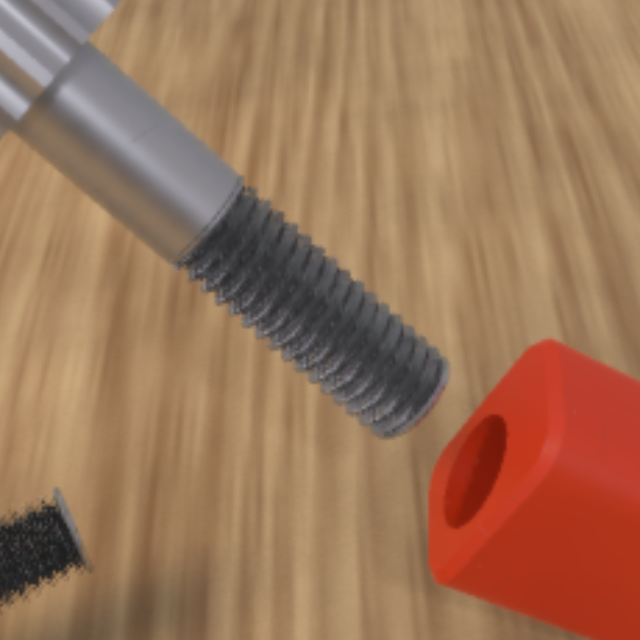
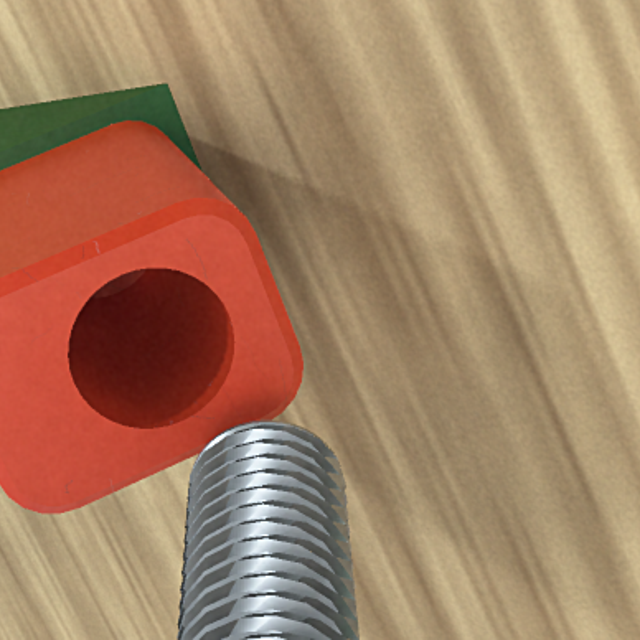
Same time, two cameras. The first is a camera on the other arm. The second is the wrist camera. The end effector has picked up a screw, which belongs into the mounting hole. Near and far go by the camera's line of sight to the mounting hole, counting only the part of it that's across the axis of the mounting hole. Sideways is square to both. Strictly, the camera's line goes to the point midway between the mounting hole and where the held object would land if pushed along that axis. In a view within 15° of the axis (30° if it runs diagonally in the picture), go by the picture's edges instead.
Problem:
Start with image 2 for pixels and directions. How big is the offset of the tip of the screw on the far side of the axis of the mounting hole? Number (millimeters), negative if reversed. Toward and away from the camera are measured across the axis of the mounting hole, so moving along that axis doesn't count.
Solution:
19.8

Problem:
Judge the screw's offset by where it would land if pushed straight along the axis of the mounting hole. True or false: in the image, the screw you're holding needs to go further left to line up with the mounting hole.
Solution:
True

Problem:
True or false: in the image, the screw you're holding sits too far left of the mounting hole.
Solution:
False

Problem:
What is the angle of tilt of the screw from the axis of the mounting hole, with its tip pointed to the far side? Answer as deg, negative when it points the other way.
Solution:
-4

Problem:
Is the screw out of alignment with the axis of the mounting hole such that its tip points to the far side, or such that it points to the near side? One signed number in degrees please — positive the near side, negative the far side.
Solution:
4

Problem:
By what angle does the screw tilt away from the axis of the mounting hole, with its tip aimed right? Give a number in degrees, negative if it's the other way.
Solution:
16

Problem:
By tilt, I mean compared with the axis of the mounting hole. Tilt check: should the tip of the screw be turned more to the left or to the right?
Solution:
left
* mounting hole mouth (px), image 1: [474, 470]
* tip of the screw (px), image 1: [414, 399]
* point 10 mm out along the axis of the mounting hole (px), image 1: [424, 449]
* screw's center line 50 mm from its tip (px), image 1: [210, 224]
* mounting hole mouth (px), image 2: [152, 349]
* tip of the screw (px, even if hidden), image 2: [266, 484]
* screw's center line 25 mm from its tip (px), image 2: [268, 613]
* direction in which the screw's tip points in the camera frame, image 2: [-0.02, -0.39, 0.92]
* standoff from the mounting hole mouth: 8.9 mm
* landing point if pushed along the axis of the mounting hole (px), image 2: [251, 457]
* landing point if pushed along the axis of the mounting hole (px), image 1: [455, 417]

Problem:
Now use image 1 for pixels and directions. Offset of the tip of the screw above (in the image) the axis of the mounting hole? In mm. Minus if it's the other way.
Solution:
7.4

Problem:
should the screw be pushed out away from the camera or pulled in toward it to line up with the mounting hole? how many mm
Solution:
pulled in toward the camera, 18.8 mm
